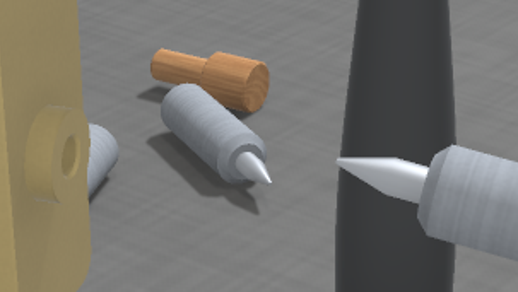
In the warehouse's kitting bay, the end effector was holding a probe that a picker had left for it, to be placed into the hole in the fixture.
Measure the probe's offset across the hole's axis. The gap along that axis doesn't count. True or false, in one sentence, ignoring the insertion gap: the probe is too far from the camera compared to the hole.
False, it is not too far from the camera.

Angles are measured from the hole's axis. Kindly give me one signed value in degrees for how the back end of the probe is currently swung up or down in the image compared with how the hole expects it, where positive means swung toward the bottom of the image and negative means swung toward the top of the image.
+8°

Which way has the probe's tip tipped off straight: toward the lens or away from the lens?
Toward the lens, by 5°.

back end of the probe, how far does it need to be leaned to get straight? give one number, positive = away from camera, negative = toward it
-5°

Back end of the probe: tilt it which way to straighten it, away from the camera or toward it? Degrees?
Toward the camera, 5°

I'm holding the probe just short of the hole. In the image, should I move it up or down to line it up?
down

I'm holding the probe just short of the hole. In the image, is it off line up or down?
up
